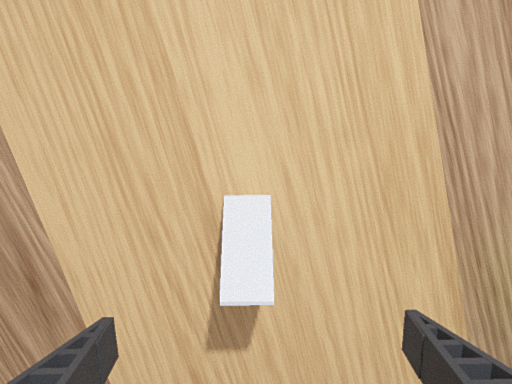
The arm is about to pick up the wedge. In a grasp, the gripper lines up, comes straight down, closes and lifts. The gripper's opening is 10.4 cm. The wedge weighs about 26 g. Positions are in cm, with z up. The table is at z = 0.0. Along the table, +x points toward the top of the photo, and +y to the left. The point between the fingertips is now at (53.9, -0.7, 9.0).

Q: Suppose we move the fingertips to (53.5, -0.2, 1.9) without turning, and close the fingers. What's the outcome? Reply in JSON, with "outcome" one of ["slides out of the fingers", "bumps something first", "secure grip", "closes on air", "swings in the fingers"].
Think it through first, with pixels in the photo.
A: Open fingertips: (153, 264) and (343, 259)
Their height above the table: 1.9 cm
Way in: clear.
The fingers overlap it by 2.7 cm from their tips.
Width at the pads: 2.6 cm
Once gripped, the pads press on it head-on.
Weight: about 26 g
Center of mass: (247, 251), 0.5 cm horizontally from the middle of where it's gripped
The pads can hold that.
Answer: {"outcome": "secure grip"}
